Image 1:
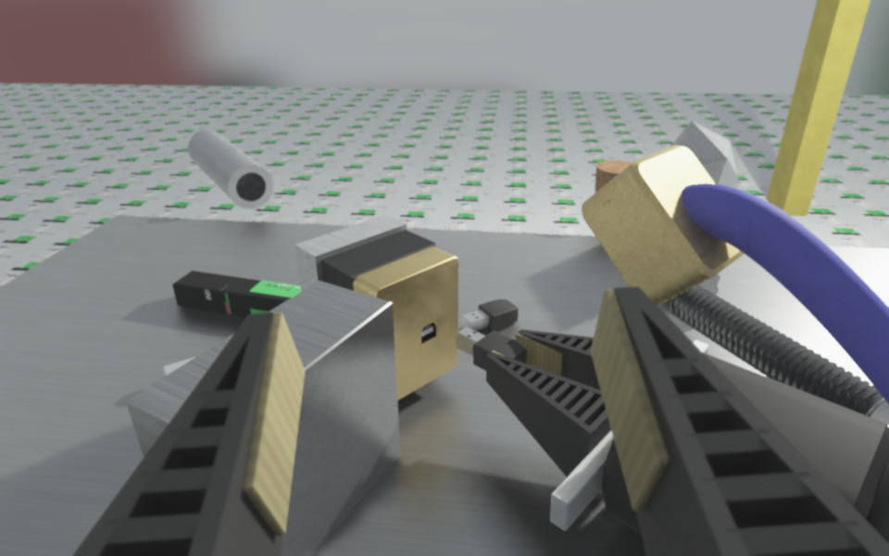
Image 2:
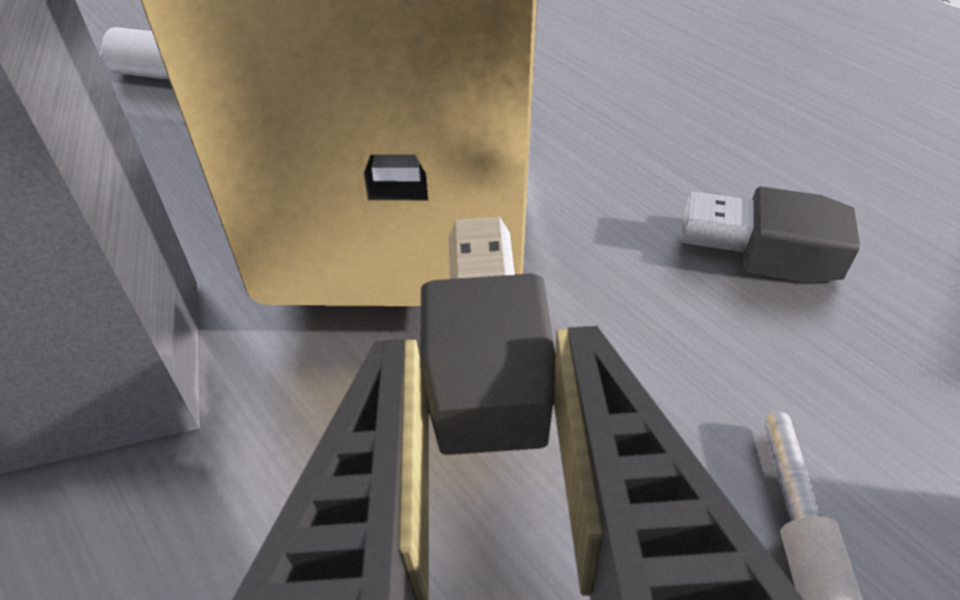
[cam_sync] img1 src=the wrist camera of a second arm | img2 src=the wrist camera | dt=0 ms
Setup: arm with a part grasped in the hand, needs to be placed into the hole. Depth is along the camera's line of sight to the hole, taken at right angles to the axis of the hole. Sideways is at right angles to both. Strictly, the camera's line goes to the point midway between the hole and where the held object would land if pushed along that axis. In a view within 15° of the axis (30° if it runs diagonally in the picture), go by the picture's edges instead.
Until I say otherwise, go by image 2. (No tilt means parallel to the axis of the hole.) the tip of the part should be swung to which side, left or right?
right

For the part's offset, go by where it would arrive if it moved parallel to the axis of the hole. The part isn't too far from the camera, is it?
Yes, it is.

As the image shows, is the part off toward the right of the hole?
Yes

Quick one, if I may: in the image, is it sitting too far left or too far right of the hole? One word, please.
right

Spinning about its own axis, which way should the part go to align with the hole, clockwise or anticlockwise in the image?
It should go clockwise.

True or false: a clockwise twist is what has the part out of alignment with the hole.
False
